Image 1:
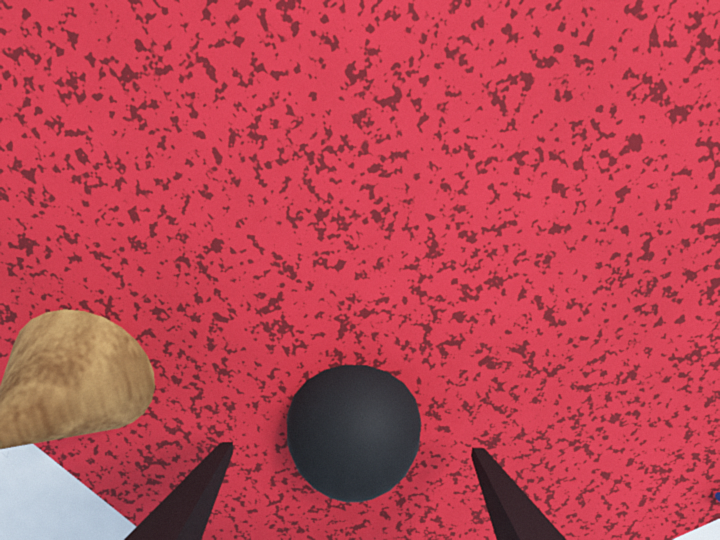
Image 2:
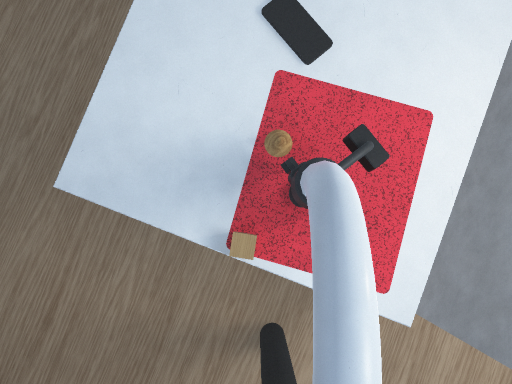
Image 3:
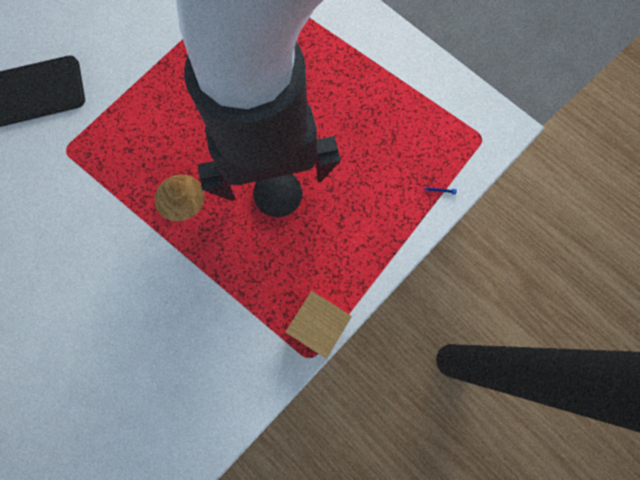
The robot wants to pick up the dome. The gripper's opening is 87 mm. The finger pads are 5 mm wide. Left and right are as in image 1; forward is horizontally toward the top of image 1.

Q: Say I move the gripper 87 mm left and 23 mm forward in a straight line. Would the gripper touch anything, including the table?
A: Yes.
